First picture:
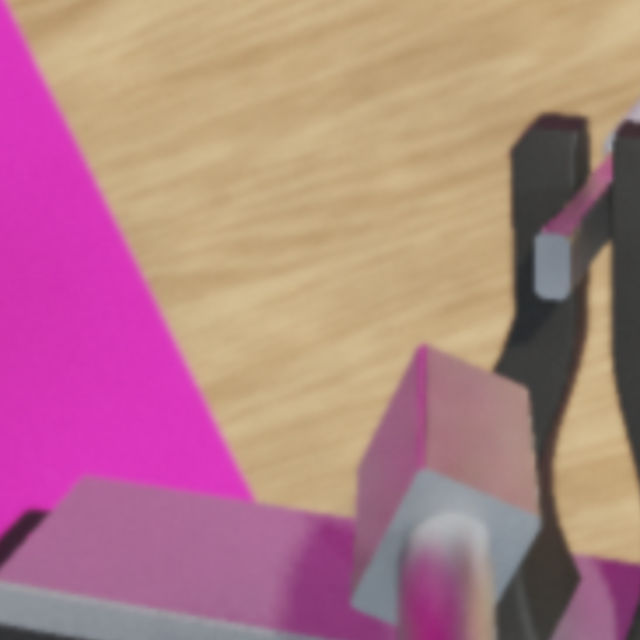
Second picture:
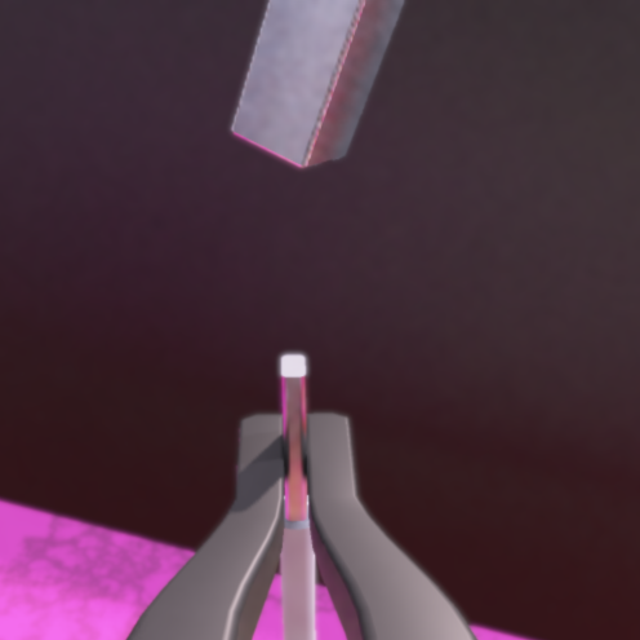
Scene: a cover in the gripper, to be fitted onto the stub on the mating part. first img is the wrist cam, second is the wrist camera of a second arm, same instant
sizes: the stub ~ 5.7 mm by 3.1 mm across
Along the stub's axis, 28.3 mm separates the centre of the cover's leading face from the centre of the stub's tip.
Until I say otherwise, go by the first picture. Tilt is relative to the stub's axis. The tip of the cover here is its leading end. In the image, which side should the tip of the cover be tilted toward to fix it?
Right
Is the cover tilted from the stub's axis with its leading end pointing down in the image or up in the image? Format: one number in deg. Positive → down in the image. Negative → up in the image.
0
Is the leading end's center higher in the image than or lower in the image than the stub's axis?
lower
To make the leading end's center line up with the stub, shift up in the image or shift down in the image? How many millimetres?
1.9 mm up
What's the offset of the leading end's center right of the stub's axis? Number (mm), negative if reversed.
+0.2
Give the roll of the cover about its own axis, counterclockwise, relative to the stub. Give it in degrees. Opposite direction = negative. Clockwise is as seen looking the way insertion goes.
-27
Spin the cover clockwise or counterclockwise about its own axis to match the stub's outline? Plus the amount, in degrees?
27° counterclockwise
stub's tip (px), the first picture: (552, 266)
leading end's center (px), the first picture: (441, 429)
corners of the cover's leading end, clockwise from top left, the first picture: (420, 338), (531, 388), (462, 515), (354, 470)
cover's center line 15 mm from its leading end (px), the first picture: (444, 529)
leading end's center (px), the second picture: (289, 145)
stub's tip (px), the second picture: (293, 365)
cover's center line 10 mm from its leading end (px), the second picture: (322, 50)
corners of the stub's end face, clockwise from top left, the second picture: (281, 355), (304, 354), (306, 376), (281, 377)
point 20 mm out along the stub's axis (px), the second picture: (290, 215)
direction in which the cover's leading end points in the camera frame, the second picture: [-0.33, 0.80, 0.51]
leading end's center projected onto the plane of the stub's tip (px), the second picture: (294, 373)
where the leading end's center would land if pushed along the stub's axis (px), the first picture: (553, 288)
